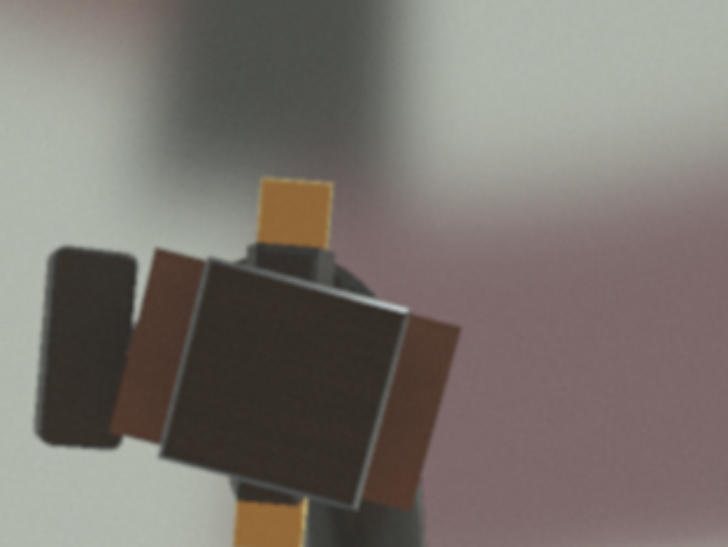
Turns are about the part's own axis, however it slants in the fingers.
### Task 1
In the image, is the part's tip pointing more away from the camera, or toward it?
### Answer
toward
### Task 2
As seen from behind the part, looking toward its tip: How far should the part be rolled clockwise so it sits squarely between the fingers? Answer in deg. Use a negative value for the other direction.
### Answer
+10
